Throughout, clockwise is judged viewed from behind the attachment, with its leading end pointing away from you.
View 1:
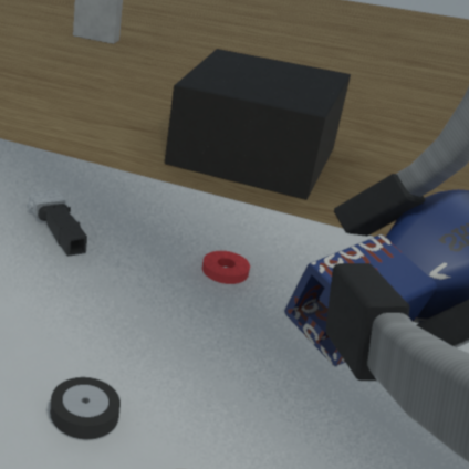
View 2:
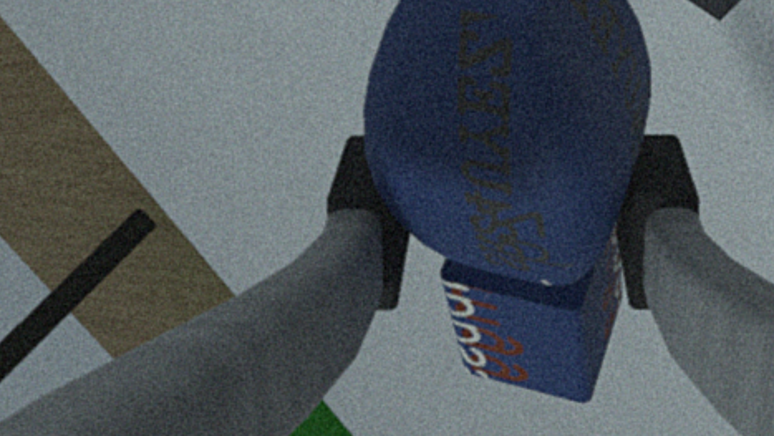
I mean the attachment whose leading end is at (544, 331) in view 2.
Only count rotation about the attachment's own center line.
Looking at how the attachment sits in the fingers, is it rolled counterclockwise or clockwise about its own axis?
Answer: Clockwise
